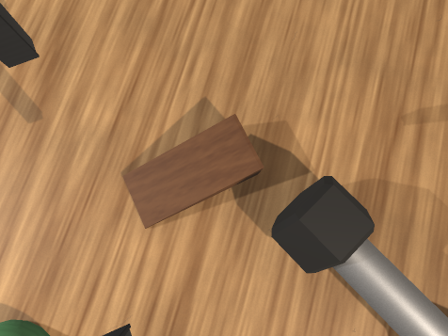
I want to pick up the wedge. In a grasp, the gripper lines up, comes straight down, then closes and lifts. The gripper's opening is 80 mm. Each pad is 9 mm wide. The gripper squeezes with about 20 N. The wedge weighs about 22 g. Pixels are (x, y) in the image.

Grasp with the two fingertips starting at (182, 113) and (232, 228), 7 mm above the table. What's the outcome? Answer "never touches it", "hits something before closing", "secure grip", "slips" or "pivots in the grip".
secure grip
